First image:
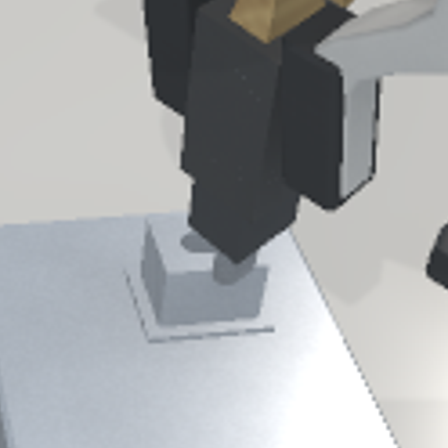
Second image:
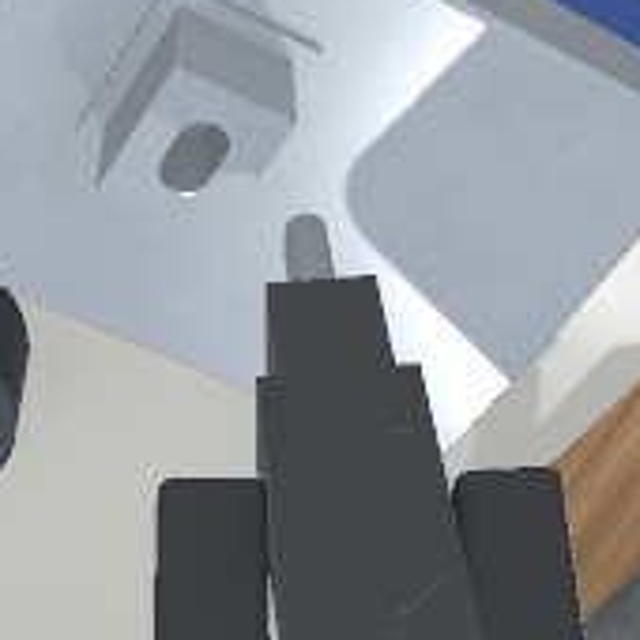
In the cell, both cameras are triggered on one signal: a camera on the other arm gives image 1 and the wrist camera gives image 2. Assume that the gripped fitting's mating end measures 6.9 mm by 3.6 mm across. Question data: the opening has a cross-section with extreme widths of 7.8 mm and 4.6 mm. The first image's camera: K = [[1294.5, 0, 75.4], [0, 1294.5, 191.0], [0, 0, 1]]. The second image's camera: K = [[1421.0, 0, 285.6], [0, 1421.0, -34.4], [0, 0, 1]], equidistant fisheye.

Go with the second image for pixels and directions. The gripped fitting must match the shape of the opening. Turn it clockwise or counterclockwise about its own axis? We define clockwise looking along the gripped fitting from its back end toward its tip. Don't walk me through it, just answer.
clockwise

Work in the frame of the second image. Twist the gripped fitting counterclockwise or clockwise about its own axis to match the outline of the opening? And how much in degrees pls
31° clockwise

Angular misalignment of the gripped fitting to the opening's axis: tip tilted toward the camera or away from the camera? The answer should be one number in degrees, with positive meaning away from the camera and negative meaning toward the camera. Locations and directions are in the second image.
-8

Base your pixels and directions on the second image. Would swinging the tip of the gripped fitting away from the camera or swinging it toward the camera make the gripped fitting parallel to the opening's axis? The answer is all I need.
away

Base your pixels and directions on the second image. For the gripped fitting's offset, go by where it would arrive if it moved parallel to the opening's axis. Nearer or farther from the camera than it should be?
farther

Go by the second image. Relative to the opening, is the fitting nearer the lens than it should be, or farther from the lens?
Farther
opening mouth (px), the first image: (207, 241)
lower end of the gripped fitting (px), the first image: (233, 270)
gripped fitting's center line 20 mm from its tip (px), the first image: (250, 168)
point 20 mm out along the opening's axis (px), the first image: (227, 129)
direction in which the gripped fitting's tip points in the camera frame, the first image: [-0.02, 0.67, 0.74]
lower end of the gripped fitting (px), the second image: (304, 240)
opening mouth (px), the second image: (194, 158)
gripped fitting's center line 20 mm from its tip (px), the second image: (336, 424)
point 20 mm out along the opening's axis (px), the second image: (187, 309)
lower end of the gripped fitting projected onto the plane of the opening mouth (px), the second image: (302, 209)
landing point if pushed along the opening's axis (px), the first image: (228, 293)

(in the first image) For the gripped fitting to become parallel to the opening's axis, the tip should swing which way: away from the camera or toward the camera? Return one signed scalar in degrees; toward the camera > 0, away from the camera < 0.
10
